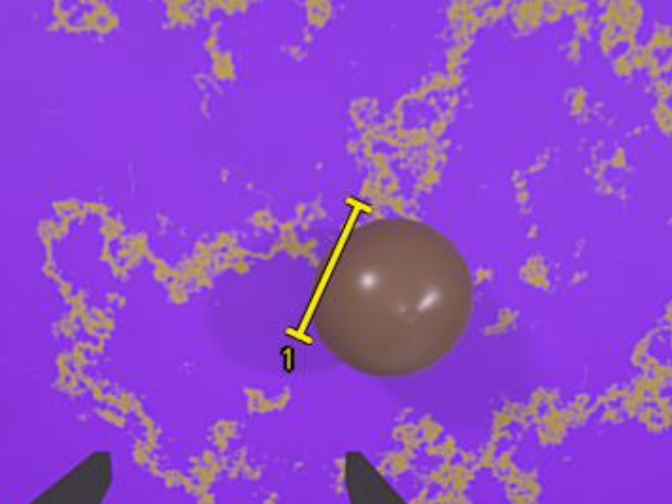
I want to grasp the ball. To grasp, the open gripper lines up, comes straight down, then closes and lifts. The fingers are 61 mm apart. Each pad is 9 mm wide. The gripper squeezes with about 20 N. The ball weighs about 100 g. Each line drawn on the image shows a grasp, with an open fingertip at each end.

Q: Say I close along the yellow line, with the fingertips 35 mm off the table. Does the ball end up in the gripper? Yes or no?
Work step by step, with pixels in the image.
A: Open fingertips: (299, 335) and (358, 204)
Way in: clear.
The fingers overlap it by 23 mm from their tips.
They meet a corner or a slope.
That's too steep for friction to hold.
Answer: No
